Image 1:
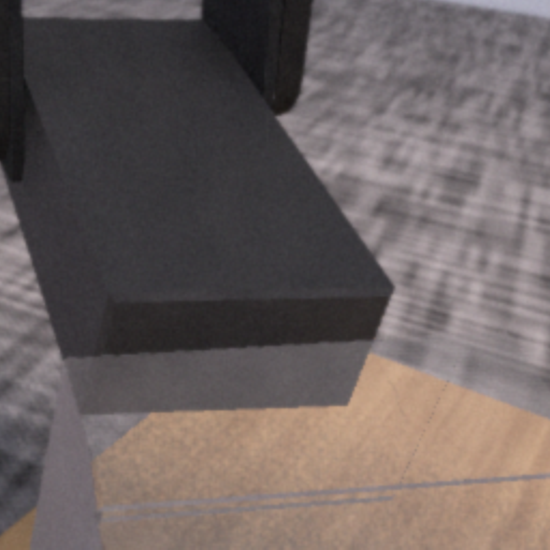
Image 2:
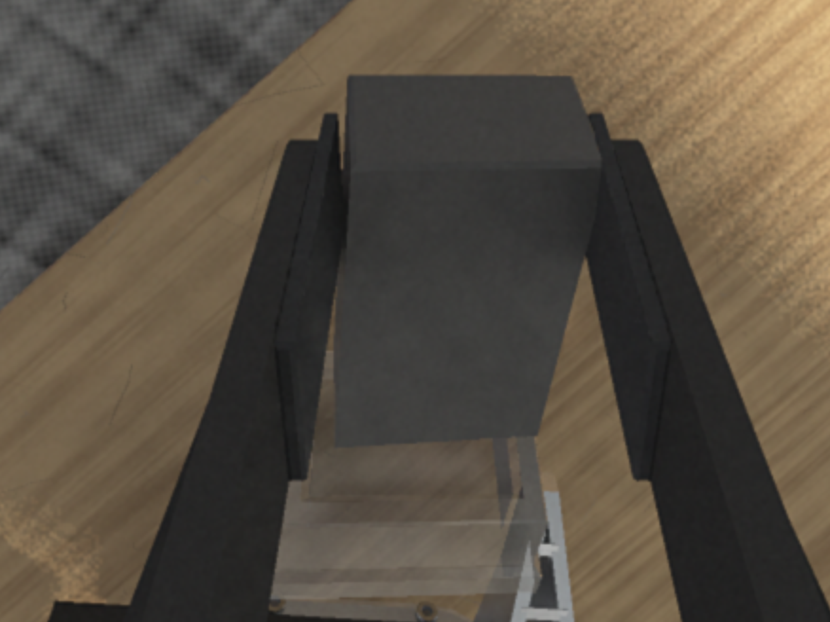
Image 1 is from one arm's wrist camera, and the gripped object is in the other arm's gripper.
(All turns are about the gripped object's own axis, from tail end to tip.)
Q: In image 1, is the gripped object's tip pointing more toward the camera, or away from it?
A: toward
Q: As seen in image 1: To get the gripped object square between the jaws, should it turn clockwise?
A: no
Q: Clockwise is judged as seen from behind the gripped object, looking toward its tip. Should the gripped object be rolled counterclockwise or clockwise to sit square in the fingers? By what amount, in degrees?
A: clockwise, 7°
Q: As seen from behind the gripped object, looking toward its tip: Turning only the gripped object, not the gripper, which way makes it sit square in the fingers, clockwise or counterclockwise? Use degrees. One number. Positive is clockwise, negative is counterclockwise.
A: 7
